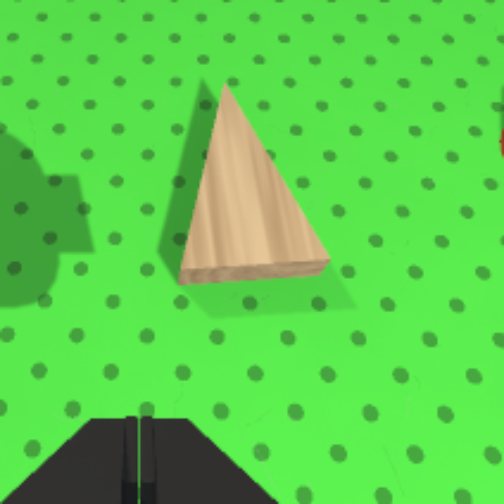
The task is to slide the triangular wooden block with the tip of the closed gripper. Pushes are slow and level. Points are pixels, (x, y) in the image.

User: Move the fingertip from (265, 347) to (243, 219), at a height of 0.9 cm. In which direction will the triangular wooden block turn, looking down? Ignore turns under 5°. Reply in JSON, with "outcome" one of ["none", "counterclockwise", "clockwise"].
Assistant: {"outcome": "none"}
